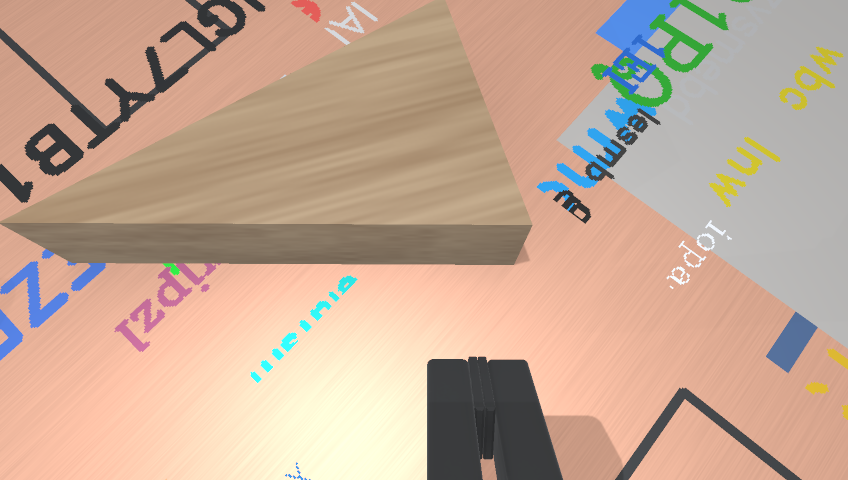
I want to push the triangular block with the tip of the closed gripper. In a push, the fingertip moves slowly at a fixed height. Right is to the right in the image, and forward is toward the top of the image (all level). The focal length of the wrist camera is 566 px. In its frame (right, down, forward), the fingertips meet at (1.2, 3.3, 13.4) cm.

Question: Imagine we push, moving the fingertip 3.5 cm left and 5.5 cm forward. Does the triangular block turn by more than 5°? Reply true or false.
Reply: false
